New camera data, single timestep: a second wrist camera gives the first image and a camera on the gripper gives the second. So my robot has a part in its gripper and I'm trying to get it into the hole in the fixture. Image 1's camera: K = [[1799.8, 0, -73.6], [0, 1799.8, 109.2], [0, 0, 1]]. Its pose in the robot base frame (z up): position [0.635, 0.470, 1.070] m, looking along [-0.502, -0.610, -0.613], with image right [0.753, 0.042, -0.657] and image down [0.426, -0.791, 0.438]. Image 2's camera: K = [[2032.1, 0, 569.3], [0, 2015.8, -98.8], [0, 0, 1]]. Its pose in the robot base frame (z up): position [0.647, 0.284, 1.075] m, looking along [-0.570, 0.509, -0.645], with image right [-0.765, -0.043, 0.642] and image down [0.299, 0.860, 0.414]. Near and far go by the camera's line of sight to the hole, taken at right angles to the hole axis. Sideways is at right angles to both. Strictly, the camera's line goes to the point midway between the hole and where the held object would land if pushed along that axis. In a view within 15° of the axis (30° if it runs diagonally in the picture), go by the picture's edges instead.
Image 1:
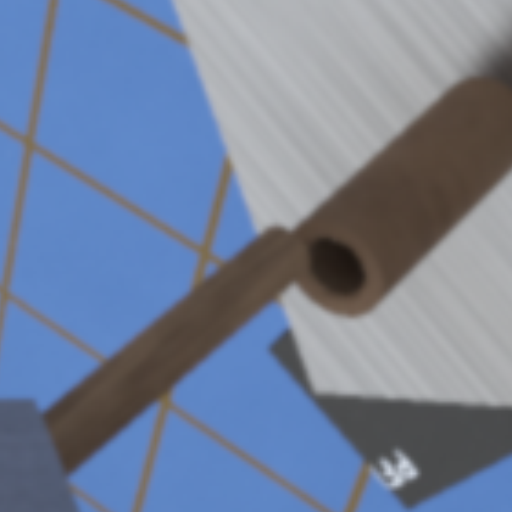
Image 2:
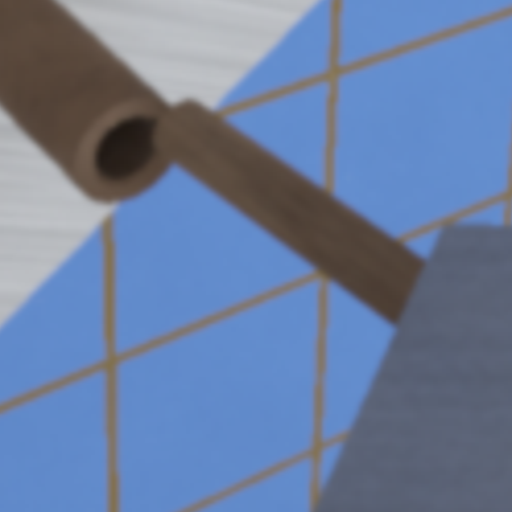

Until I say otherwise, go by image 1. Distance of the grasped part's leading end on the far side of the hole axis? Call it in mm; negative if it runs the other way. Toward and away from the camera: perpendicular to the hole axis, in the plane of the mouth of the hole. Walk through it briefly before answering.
Image 1: tip at (285, 251), hole at (333, 269)
Image 2: tip at (181, 128), hole at (129, 151)
Let g be the gap along the axis, d the offset away from image 1's camera, and s the offset downward in image 1
s ≈ -3.5 mm
In image 1 it looks 1.7 mm out along the axis: 0.71 g + 0.7 d + 0.01 s = 1.7
In image 2 it looks 1.5 mm out along the axis: 0.7 g - 0.41 d - 0.58 s = 1.5
Solving: g = 0.4 mm, d = 2.0 mm
Final answer: 2.0

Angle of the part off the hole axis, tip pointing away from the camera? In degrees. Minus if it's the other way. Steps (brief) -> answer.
Tip at (285, 251)
20 mm back along its center line: (124, 386)
If it were straight, that would be at (139, 384)
The difference has a component of 13.7 px farther from the camera
At about 8.32 px/mm, that's 13.7 / 8.32 = 1.6 mm
Its back end leans asin(1.6 / 20) = 5° that way, so its tip points closer to the camera
Final answer: -5
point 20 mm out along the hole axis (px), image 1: (188, 406)
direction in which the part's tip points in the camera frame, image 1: [0.70, -0.46, 0.54]
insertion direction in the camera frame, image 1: [0.66, -0.44, 0.61]
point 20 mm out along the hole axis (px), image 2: (282, 300)
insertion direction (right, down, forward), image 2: [-0.64, -0.41, 0.65]
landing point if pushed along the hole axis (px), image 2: (178, 126)
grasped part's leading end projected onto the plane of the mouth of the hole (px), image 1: (288, 248)
